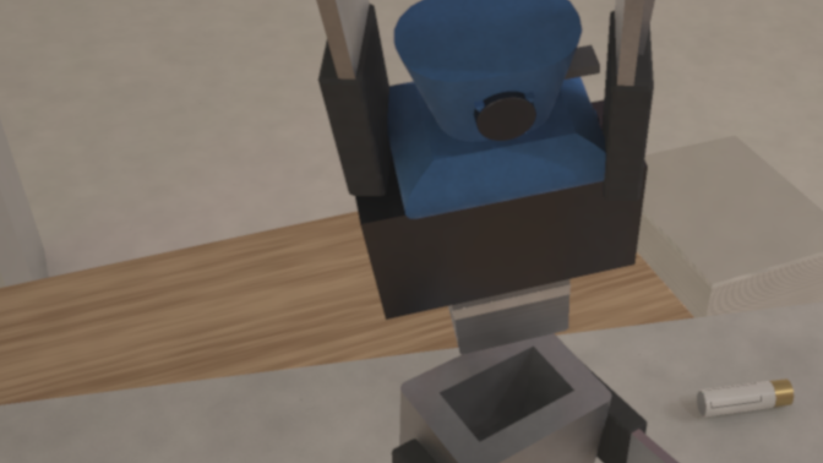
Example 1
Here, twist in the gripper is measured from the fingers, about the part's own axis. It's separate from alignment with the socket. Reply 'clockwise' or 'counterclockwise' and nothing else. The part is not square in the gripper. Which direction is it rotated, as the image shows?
counterclockwise

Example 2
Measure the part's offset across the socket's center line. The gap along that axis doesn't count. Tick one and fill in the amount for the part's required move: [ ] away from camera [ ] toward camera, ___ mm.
Toward camera, 10.6 mm

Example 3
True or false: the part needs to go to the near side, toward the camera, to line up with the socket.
True

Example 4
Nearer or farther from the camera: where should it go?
nearer

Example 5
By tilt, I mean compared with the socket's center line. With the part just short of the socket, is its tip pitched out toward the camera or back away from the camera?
Back away from the camera

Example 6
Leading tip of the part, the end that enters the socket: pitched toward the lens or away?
Away

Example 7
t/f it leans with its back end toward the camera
true

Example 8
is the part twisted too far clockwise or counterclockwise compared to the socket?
clockwise

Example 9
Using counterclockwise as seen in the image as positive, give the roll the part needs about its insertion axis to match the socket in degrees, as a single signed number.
22

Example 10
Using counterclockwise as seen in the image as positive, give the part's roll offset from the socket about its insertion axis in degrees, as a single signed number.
-22

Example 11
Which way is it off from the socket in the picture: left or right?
Left

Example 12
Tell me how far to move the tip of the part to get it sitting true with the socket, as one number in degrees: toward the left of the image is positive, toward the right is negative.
6°
